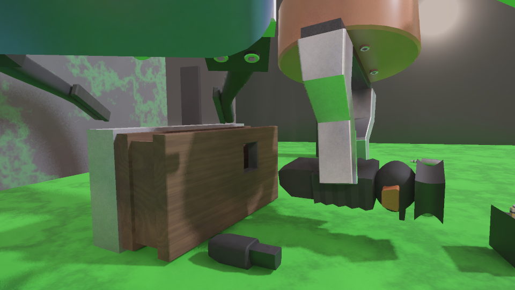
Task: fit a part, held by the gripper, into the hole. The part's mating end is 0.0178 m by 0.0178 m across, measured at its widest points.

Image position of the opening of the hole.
(251, 156)

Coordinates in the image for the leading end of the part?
(281, 175)

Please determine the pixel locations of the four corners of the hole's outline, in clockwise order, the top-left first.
(244, 144), (257, 142), (257, 168), (244, 172)

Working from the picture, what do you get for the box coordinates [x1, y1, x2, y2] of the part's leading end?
[277, 165, 285, 184]

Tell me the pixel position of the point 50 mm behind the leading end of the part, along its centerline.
(366, 183)

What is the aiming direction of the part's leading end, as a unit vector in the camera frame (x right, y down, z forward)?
[-0.86, -0.03, 0.50]

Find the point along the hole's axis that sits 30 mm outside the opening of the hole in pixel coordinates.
(294, 159)

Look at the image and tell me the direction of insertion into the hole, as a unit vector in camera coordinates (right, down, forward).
[-0.88, -0.03, 0.48]

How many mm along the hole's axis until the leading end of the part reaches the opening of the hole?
22.6 mm

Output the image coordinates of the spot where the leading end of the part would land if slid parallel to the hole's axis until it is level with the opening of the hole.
(250, 172)

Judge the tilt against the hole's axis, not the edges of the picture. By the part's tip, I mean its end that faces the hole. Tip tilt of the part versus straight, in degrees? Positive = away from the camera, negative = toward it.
+1.5°

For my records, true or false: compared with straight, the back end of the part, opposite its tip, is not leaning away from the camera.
True

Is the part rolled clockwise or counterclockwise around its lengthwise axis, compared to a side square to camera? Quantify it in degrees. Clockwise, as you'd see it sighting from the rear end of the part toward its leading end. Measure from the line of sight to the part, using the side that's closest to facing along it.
Counterclockwise, 26.9°

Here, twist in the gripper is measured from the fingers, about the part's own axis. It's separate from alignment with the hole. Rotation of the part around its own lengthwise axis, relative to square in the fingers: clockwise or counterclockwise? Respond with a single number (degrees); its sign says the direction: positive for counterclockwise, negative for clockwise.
28.3

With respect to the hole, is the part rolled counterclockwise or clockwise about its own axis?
Counterclockwise

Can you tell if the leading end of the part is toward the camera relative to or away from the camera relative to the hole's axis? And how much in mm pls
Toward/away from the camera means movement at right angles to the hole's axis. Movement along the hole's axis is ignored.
Toward, 0.1 mm

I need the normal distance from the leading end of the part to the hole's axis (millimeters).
10.1 mm
